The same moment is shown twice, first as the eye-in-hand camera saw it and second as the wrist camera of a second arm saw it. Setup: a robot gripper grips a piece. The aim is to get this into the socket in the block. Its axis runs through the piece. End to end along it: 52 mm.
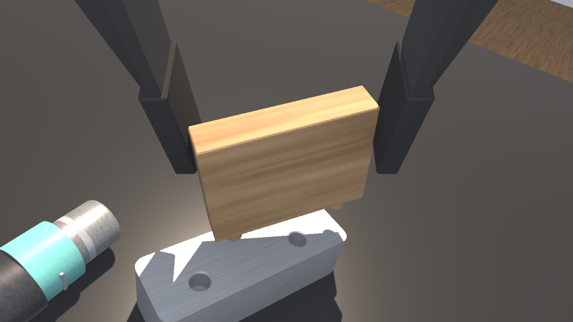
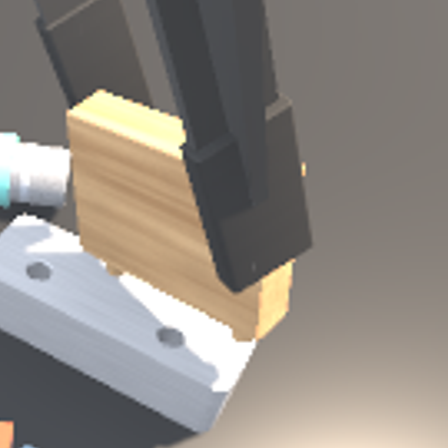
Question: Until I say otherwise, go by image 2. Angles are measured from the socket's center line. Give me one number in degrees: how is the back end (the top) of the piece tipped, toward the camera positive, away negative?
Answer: -3.4°
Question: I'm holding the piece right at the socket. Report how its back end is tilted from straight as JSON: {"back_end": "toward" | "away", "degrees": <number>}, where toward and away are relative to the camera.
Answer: {"back_end": "away", "degrees": 3.4}
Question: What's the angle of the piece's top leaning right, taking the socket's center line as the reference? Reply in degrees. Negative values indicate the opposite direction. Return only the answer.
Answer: -12.6
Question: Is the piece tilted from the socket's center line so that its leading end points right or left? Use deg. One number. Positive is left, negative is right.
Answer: -12.6
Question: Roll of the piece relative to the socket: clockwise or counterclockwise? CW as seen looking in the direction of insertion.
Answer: clockwise
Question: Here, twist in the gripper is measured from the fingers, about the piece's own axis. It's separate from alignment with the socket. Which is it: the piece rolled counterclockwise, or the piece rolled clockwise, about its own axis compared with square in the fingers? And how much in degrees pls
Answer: counterclockwise, 20.5°
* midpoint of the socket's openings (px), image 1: (252, 258)
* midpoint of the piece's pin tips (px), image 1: (286, 219)
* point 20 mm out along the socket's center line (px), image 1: (260, 221)
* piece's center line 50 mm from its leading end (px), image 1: (286, 120)
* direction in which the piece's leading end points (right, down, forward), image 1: [0.00, 0.69, 0.73]
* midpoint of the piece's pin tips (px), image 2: (176, 302)
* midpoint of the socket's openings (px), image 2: (103, 302)
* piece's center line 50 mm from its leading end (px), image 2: (176, 142)
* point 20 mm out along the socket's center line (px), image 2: (114, 253)
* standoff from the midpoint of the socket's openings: 6 mm
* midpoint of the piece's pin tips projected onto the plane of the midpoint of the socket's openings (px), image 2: (171, 316)
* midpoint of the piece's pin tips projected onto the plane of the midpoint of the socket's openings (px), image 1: (283, 230)
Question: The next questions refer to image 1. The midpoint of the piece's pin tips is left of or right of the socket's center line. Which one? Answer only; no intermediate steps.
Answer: right
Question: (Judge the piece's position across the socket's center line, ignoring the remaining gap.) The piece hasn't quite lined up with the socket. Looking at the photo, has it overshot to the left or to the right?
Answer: It has overshot to the right.
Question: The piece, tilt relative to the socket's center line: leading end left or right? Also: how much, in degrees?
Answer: right, 9.3°
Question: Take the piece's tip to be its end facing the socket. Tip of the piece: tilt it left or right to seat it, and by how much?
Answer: Left by 9.3°
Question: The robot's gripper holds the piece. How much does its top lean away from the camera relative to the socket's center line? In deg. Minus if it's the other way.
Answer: -9.2
